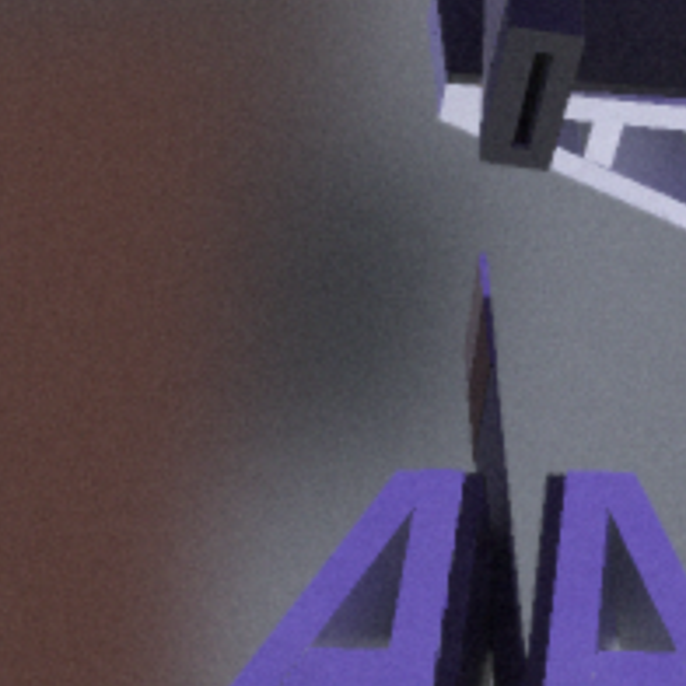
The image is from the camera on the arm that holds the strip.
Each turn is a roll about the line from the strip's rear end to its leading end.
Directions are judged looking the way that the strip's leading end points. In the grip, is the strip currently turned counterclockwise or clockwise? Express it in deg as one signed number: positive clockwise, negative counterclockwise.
+11
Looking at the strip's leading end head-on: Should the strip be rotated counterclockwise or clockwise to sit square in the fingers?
Clockwise
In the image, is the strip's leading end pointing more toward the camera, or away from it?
Away
